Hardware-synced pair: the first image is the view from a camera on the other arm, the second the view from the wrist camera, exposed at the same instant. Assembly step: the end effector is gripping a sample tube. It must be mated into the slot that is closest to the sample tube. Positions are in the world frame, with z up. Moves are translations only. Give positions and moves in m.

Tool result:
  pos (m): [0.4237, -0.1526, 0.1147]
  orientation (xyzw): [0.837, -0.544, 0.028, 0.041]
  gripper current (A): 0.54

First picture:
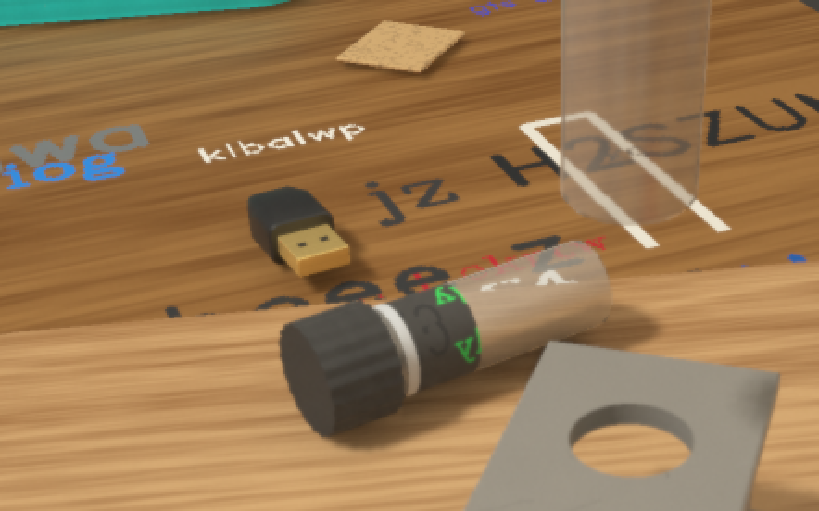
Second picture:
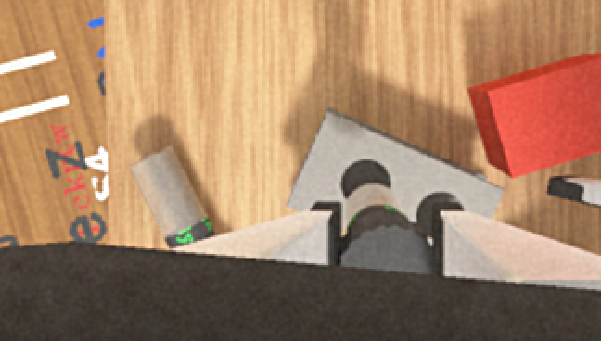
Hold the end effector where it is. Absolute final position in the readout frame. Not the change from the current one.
[0.4237, -0.1526, 0.1147]

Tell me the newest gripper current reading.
0.54 A

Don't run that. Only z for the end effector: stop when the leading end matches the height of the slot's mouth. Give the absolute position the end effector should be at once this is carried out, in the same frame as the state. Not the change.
[0.4237, -0.1526, 0.0756]
